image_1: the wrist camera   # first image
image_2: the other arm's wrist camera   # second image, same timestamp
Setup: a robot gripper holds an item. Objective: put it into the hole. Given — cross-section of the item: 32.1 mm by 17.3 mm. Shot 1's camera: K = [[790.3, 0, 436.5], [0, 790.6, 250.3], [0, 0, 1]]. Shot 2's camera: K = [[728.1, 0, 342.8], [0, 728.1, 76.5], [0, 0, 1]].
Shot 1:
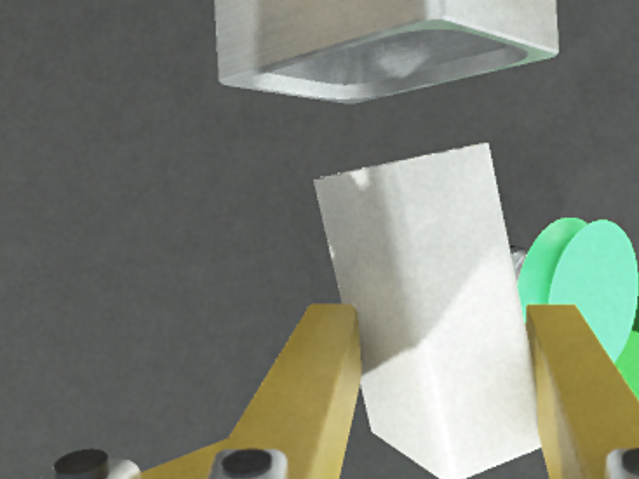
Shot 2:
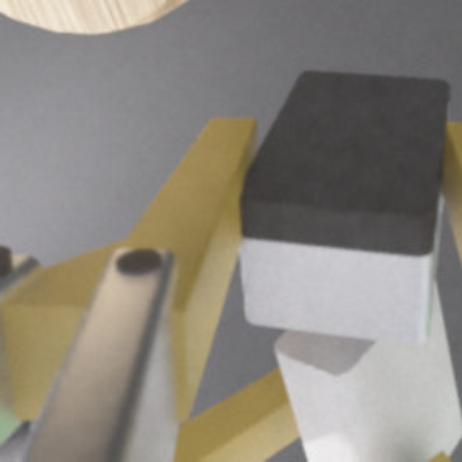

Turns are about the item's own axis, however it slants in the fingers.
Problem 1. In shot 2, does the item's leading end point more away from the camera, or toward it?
toward
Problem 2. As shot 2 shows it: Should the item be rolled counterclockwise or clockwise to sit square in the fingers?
clockwise
